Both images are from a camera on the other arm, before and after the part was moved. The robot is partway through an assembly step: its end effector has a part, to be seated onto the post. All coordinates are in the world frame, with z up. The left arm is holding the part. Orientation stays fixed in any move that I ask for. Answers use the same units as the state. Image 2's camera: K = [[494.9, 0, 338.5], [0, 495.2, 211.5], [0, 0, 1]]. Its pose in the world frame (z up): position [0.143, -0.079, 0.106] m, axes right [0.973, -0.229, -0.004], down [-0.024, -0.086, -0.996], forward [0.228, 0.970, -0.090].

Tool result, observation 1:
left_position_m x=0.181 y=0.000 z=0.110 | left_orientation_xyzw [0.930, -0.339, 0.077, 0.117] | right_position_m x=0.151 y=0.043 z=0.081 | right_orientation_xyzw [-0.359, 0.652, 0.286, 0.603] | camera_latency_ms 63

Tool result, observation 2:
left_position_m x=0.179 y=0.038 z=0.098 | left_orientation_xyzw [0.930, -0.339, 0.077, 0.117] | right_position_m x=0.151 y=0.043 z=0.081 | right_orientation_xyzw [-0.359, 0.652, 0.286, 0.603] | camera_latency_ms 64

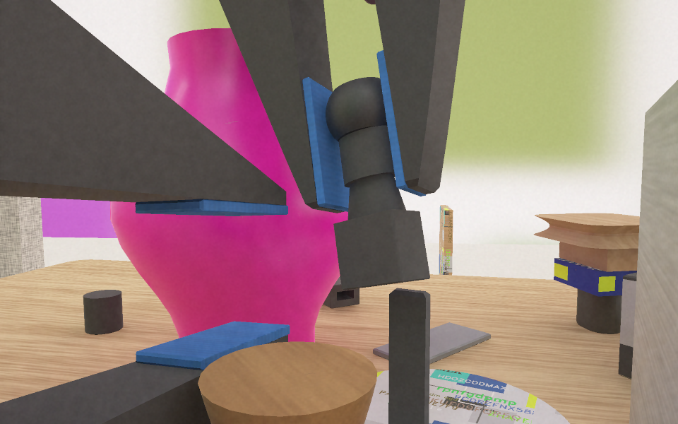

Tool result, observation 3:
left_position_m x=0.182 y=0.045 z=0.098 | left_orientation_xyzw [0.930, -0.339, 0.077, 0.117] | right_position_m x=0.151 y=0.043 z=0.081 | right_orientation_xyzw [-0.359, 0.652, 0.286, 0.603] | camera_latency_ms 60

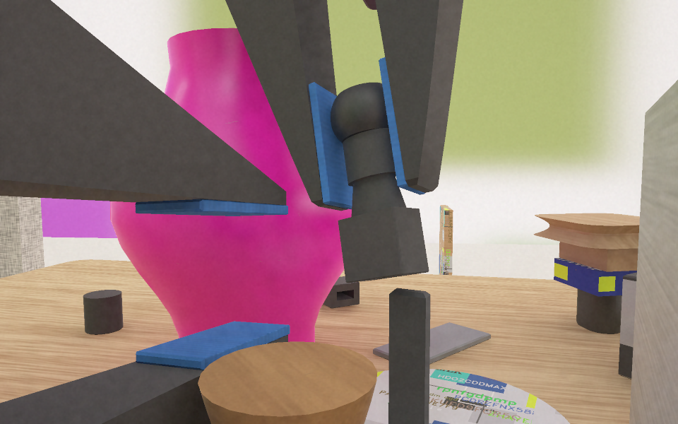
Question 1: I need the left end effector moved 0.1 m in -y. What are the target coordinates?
x=0.182 y=-0.055 z=0.098
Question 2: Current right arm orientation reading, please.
[-0.359, 0.652, 0.286, 0.603]
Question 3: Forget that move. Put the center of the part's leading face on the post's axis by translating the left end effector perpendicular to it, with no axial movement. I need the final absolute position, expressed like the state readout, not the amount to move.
x=0.187 y=0.042 z=0.098
